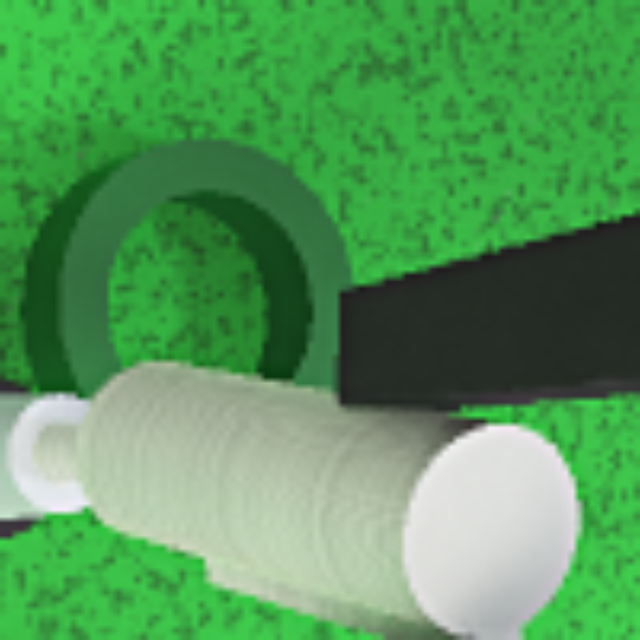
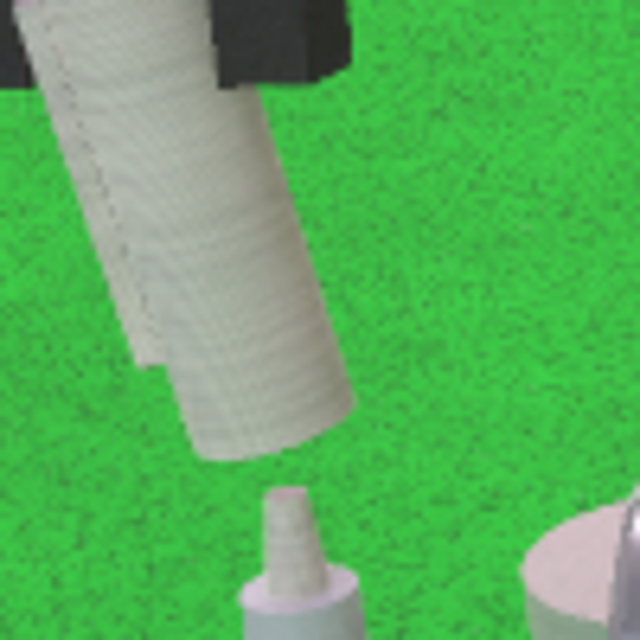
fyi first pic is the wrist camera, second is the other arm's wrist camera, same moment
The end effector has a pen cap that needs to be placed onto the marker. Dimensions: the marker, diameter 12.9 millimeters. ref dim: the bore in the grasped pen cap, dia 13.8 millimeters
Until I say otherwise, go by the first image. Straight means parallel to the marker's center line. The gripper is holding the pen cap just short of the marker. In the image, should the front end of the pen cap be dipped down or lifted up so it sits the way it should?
down
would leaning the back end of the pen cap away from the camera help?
no
